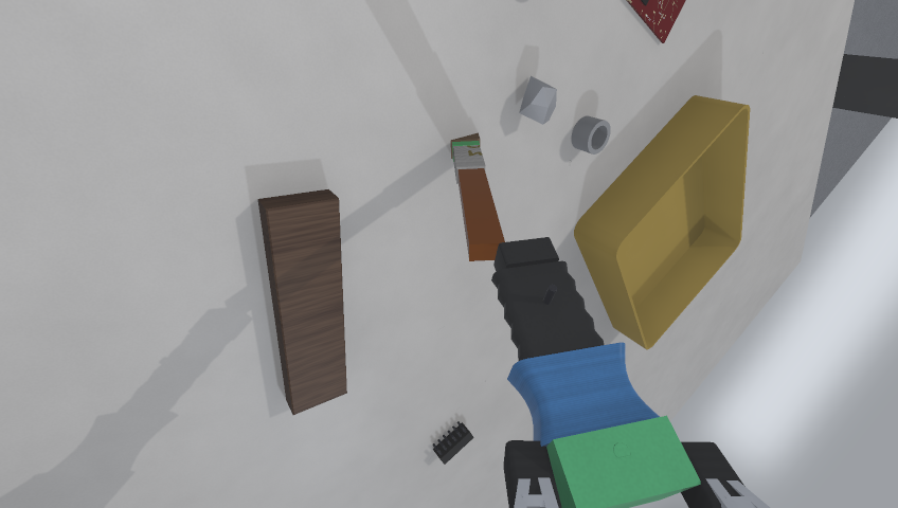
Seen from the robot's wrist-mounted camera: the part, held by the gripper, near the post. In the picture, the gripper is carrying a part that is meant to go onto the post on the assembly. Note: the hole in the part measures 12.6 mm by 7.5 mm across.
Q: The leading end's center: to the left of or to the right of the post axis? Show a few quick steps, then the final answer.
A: Leading end at [520, 251], post at [487, 252]
Gap along the axis ≈ 4.1 mm
Pushed straight on, it lands at [518, 244]
Its miss has a component of 32.4 px right
Scale that way ≈ 3.1 px/mm
Offset = 32.4 / 3.1 = 10.5 mm
Final answer: Right
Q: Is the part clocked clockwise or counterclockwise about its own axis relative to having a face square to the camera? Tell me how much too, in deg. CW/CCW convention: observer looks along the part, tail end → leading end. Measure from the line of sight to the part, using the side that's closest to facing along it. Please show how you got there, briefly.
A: Across its leading end, its midline runs from [495, 254] to [545, 247]
Square to the camera, that would run from [496, 260] to [545, 241]
So it's rolled about 24° clockwise
Final answer: 24 deg clockwise
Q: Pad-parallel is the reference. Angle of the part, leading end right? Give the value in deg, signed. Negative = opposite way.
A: -12
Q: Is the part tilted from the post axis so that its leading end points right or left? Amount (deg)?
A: 4 deg left
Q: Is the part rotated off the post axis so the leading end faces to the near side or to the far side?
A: Near side
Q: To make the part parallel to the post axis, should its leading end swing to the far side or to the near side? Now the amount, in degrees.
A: 20 deg to the far side
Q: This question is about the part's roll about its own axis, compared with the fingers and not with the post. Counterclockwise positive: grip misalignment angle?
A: -3°
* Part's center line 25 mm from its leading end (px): [548, 319]
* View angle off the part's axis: 56 deg
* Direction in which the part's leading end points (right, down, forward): [-0.20, -0.78, 0.59]
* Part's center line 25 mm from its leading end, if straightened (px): [537, 302]
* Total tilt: 21 deg
